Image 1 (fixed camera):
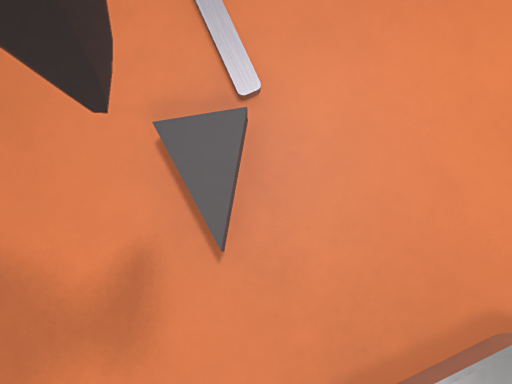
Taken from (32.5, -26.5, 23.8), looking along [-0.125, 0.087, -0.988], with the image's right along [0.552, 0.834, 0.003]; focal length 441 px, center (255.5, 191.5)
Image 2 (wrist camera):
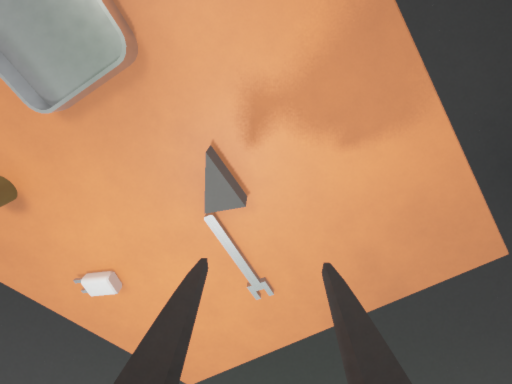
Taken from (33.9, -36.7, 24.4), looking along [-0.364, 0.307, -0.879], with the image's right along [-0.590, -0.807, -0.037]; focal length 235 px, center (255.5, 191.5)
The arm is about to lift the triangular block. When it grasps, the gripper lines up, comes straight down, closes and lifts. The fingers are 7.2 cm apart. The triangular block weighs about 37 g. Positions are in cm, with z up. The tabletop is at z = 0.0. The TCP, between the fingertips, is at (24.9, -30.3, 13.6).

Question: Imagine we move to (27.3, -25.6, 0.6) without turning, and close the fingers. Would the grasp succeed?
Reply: Yes

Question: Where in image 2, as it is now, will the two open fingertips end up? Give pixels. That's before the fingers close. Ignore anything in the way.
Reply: (188, 183) and (250, 185)

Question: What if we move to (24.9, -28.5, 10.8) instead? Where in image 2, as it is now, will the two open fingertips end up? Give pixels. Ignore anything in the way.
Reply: (198, 245) and (293, 248)

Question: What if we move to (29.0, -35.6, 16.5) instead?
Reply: (223, 197) and (409, 202)

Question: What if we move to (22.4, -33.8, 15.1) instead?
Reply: (276, 282) and (404, 287)

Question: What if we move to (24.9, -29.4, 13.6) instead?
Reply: (196, 269) and (309, 273)

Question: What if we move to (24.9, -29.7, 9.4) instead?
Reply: (213, 227) and (303, 230)

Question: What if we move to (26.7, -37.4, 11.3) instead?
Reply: (283, 167) and (405, 170)

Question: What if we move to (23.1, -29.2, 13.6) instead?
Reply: (212, 286) and (320, 290)
